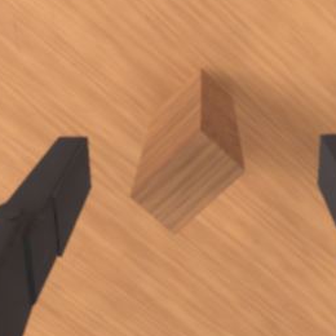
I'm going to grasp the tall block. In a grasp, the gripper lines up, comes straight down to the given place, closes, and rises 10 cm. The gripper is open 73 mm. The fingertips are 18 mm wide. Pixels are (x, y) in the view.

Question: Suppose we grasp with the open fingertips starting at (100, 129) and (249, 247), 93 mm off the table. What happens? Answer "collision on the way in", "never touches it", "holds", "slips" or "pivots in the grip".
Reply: never touches it
